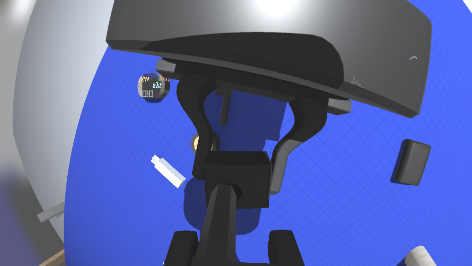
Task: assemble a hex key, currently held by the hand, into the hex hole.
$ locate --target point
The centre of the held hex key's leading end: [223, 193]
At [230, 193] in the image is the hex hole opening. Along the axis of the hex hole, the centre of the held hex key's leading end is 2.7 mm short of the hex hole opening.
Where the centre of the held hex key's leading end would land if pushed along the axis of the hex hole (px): [224, 189]

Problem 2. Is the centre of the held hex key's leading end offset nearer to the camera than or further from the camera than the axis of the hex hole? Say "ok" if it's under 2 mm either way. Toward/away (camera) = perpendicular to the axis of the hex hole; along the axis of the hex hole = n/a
ok

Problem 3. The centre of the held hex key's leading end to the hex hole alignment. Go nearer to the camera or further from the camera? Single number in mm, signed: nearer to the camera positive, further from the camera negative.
-1.5

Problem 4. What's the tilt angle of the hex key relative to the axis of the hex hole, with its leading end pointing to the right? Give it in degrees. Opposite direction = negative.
1

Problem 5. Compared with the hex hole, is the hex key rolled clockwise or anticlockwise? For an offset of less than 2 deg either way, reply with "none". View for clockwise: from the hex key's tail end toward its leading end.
Clockwise

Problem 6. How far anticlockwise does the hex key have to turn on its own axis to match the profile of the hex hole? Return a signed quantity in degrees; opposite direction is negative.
7

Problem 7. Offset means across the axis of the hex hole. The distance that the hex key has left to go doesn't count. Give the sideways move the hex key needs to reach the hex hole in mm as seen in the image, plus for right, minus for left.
+2.4 mm

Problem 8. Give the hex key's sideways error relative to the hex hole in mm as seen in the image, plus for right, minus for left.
-2.4 mm

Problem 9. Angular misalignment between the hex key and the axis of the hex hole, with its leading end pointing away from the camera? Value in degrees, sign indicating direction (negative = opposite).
2

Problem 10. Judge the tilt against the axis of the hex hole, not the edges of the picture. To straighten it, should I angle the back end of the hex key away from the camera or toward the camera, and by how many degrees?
Away from the camera, 2 degrees
